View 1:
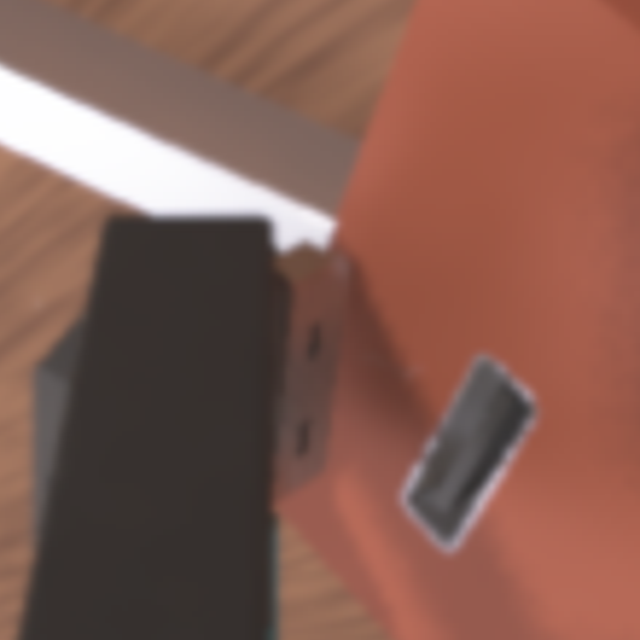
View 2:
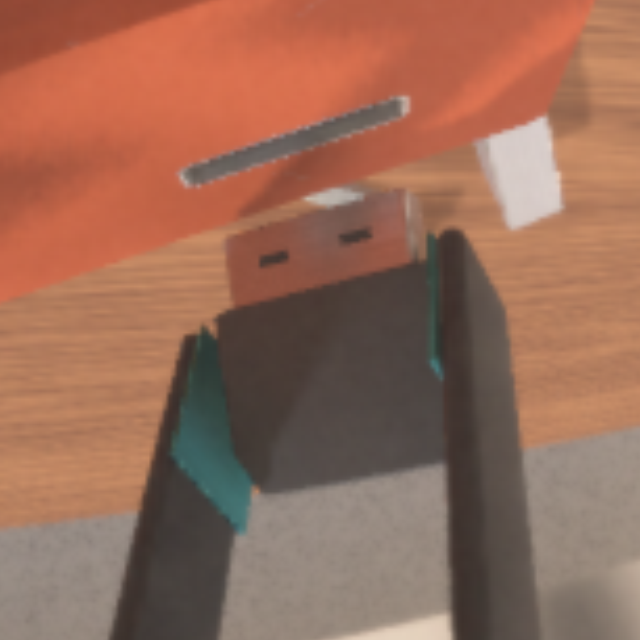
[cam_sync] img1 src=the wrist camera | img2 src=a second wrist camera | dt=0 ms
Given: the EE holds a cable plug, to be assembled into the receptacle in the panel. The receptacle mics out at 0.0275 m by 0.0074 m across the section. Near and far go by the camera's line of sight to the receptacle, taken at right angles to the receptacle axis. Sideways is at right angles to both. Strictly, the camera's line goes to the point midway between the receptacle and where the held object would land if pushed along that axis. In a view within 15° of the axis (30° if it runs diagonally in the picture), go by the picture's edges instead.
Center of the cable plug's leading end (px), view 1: (314, 360)
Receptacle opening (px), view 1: (465, 458)
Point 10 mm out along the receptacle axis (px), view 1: (397, 504)
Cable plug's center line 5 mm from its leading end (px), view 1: (283, 377)
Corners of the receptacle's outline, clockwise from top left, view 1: (483, 352), (538, 406), (448, 551), (402, 501)
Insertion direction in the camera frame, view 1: [0.73, -0.39, 0.55]
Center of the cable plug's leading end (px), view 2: (318, 218)
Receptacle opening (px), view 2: (294, 141)
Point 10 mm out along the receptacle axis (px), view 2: (321, 219)
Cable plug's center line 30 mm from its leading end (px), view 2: (355, 440)
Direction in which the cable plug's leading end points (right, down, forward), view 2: [-0.17, -0.95, 0.26]
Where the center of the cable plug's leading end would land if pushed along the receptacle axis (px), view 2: (306, 182)
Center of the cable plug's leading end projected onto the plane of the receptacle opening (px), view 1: (349, 339)

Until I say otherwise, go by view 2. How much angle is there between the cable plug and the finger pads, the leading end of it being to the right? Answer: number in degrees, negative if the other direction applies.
7

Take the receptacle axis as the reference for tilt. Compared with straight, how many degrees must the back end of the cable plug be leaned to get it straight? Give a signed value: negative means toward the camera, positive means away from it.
+3°

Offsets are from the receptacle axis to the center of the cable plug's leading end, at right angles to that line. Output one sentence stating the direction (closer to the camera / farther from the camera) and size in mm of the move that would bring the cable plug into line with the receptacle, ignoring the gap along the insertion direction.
Move it 18 mm closer to the camera.

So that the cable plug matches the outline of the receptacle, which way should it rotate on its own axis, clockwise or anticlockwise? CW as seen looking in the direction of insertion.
Clockwise

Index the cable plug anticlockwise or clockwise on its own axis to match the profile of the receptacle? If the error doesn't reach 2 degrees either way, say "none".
Clockwise

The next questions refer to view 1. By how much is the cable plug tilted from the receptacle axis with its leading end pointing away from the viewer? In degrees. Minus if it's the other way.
10

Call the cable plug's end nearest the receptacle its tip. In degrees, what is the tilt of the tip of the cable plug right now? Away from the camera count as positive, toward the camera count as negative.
+10°
